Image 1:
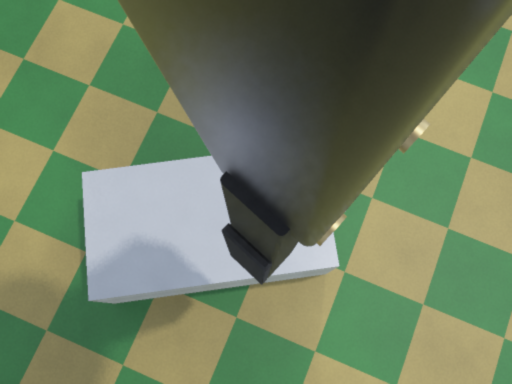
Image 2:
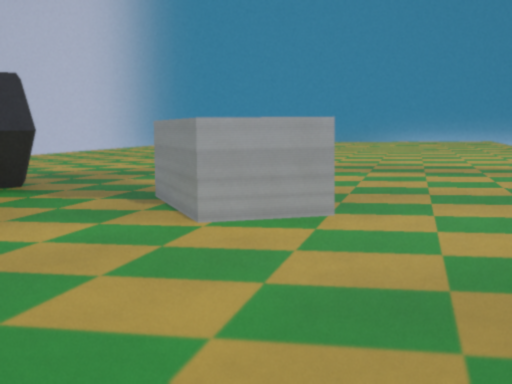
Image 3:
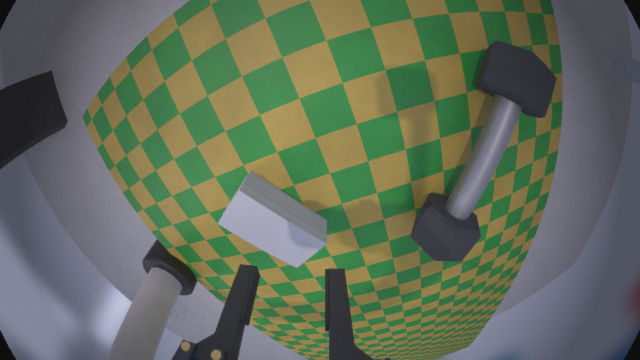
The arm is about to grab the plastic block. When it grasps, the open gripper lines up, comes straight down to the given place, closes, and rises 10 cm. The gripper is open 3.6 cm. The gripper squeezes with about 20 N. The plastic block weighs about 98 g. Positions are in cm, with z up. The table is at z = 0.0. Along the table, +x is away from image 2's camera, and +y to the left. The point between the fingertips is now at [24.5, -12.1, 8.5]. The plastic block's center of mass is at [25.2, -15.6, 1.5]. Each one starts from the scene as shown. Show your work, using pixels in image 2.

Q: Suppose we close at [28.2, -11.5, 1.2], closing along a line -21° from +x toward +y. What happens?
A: Open fingertips: [108, 170] and [154, 165]
Their height above the table: 1.2 cm
Way in: clear.
Between the pads: nothing. They close 0.2 cm to the side of it.
Answer: The fingers miss it, and close on air.

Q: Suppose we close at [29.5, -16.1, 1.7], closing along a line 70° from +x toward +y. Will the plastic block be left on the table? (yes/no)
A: Open fingertips: [208, 152] and [288, 153]
Their height above the table: 1.7 cm
Way in: clear.
The fingers overlap it by 1.4 cm from their tips.
They meet a corner or a slope.
That's too steep for friction to hold.
Answer: yes
